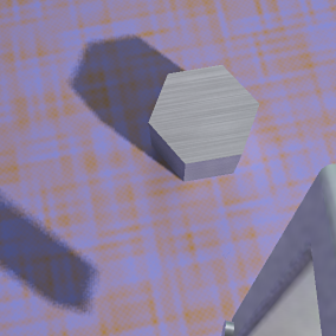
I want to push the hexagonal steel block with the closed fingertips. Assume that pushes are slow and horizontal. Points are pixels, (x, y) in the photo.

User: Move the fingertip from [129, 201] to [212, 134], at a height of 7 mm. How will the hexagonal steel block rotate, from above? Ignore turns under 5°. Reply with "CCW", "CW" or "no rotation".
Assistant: CCW
